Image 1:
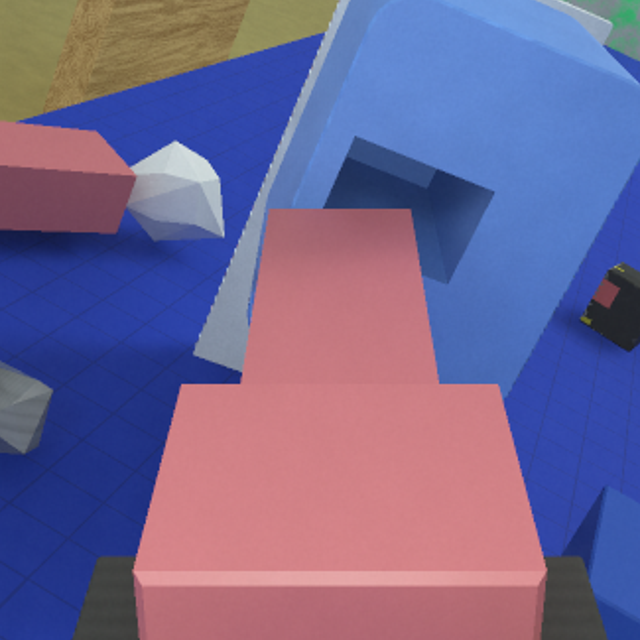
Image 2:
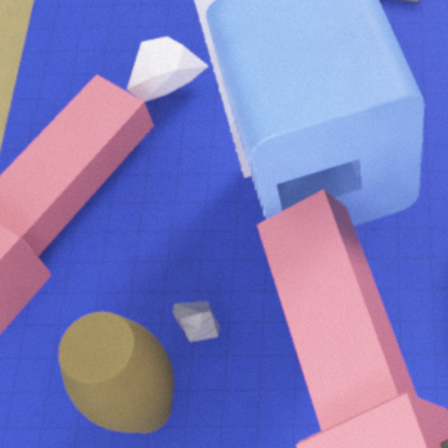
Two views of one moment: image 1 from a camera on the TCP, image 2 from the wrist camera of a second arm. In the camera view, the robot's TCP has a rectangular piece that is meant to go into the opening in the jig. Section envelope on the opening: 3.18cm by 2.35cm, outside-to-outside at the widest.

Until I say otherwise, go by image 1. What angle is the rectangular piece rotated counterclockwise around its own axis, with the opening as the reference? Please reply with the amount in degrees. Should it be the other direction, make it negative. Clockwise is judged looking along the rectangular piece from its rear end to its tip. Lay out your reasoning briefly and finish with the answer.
Across its tip, its midline runs from (270, 254) to (409, 254)
Matched to the opening, that would run from (275, 230) to (403, 278)
So it's rolled about 23° counterclockwise
Final answer: 23
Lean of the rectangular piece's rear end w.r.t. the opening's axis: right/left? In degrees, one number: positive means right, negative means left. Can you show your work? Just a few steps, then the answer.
Tip at (339, 254)
50 mm back along its center line: (339, 379)
If it were straight, that would be at (339, 379)
The difference has a component of 0.0 px left
At about 5.97 px/mm, that's 0.0 / 5.97 = 0.0 mm
Its rear end leans asin(0.0 / 50) = 0° that way
Final answer: 0
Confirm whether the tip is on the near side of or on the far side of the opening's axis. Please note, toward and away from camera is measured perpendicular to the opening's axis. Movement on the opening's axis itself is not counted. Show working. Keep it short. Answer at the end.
Image 1: tip at (339, 254), opening at (402, 212)
Image 2: tip at (302, 215), opening at (320, 186)
Let g be the gap along the axis, d the offset away from image 1's camera, and s the offset to the right in image 1
s ≈ -13.8 mm
In image 1 it looks 6.9 mm out along the axis: 0.39 g + 0.92 d + 0.07 s = 6.9
In image 2 it looks 8.1 mm out along the axis: 0.88 g + 0.44 d - 0.17 s = 8.1
Solving: g = 2.9 mm, d = 7.3 mm
Final answer: Far side
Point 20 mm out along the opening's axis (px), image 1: (408, 252)
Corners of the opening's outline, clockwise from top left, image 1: (355, 135), (495, 191), (447, 285), (311, 233)
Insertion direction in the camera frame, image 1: [0.00, -0.39, 0.92]
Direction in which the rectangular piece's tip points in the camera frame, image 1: [0.00, -0.39, 0.92]
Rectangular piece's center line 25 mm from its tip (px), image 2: (322, 272)
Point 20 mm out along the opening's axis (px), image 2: (337, 232)
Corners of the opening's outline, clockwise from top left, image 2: (276, 184), (360, 158), (361, 189), (282, 213)
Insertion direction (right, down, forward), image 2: [-0.33, -0.82, 0.48]
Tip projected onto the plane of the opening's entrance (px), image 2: (300, 209)
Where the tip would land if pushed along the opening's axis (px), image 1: (339, 249)
